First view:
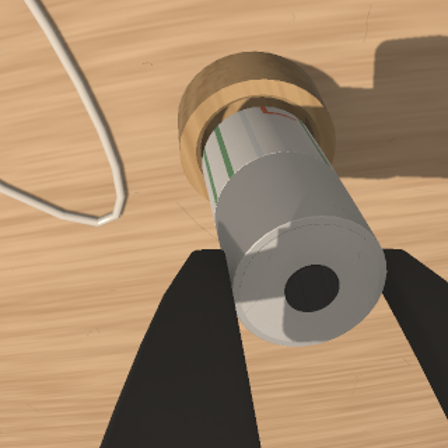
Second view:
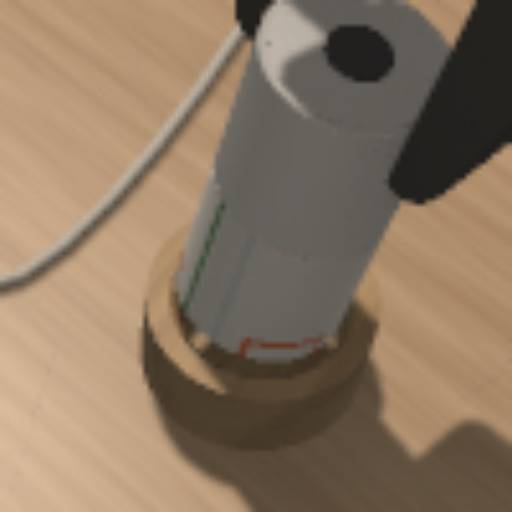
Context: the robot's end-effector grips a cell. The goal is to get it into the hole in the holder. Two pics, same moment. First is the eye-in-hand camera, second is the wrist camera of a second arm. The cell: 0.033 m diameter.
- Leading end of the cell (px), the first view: [259, 160]
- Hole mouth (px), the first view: [258, 150]
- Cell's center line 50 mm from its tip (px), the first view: [299, 257]
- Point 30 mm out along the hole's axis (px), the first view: [274, 214]
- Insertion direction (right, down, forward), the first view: [0.00, -0.68, 0.73]
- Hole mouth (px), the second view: [263, 299]
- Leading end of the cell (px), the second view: [260, 291]
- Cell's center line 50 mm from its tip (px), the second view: [337, 105]
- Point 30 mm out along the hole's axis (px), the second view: [283, 203]
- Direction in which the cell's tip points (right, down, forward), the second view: [-0.14, 0.44, 0.89]
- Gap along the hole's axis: 3.5 mm
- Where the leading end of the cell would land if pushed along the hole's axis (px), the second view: [258, 301]
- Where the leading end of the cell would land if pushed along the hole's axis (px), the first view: [257, 153]
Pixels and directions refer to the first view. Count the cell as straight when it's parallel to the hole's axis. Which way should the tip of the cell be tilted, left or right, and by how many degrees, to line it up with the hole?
Right, 4 degrees
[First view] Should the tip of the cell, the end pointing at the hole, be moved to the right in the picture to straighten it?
Yes
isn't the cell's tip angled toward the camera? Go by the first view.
no
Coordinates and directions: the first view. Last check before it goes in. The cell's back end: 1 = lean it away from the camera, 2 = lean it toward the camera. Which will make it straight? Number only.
1
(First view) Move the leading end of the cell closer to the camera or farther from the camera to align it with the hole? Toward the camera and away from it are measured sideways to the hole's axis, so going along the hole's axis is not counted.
Closer
